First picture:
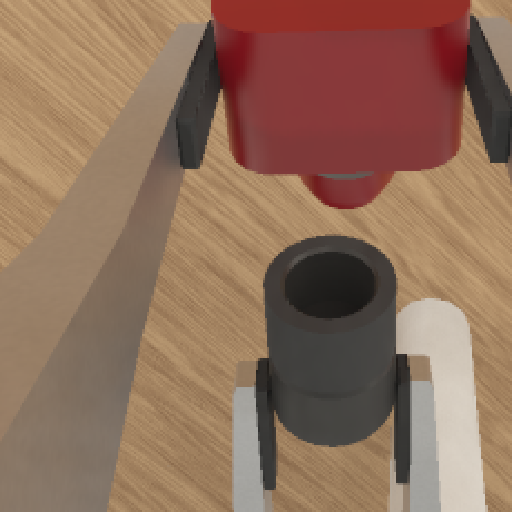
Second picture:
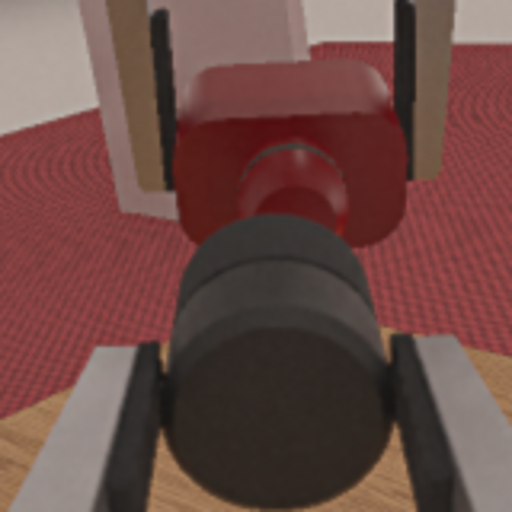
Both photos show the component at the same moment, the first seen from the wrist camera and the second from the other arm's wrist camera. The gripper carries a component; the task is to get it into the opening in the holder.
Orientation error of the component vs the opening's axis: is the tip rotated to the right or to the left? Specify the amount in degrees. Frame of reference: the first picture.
1° right
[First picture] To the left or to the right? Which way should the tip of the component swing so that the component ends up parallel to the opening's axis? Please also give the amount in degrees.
1° left
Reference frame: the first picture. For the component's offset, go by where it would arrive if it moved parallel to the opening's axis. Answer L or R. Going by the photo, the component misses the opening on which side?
R
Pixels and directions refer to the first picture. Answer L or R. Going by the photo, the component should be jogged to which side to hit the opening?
L
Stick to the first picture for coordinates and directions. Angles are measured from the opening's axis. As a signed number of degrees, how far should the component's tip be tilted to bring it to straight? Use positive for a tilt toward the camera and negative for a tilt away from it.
+7°
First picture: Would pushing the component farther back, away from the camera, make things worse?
No
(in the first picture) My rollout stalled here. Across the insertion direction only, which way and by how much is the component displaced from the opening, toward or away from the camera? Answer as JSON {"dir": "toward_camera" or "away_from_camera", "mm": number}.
{"dir": "toward_camera", "mm": 2.6}
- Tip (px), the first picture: (346, 182)
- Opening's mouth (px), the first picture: (330, 280)
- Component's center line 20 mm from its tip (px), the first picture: (343, 88)
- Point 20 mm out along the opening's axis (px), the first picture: (327, 192)
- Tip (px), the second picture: (294, 223)
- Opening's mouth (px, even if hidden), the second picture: (274, 305)
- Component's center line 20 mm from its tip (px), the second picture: (289, 168)
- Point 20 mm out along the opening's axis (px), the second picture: (272, 250)
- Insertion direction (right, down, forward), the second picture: [0.02, 0.40, -0.92]
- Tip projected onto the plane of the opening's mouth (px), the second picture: (300, 286)
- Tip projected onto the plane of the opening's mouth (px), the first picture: (348, 290)
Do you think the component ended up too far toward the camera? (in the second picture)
Yes
